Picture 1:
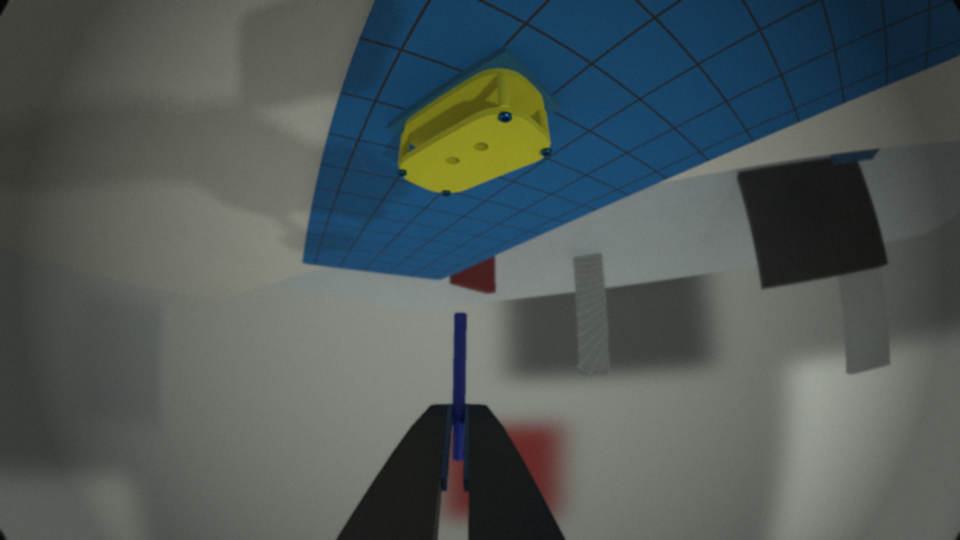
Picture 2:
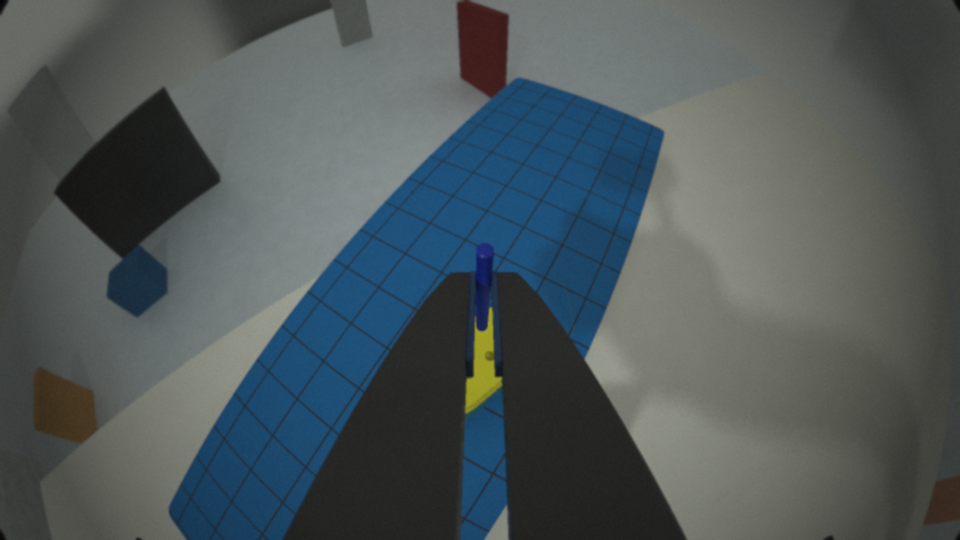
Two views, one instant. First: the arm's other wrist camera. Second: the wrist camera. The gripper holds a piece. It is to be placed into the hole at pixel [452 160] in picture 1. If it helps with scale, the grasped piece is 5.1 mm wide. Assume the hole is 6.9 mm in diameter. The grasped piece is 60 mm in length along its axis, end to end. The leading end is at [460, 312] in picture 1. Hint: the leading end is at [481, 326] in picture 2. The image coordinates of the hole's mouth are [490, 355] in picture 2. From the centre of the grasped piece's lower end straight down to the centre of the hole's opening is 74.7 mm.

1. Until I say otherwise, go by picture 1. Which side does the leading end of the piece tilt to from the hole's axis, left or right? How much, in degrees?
Right, 1.3 degrees
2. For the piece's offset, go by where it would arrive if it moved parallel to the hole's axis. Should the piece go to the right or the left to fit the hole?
It should go to the left.
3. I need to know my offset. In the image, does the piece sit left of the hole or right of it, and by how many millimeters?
Right of it, 4 mm
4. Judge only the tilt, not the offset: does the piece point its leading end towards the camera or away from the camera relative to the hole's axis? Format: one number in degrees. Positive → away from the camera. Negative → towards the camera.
-0.2
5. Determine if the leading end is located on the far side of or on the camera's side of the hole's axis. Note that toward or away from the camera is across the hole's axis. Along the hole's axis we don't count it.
Camera's side
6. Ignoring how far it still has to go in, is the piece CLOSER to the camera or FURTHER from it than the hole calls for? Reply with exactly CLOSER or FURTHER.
CLOSER
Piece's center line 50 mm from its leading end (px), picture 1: [458, 437]
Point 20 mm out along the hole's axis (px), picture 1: [451, 196]
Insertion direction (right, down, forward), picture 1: [-0.01, -0.97, 0.24]
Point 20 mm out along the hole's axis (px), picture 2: [490, 346]
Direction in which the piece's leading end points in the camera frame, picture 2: [-0.01, 0.50, 0.87]
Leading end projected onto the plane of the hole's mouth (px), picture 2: [482, 367]
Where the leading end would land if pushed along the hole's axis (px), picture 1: [462, 151]
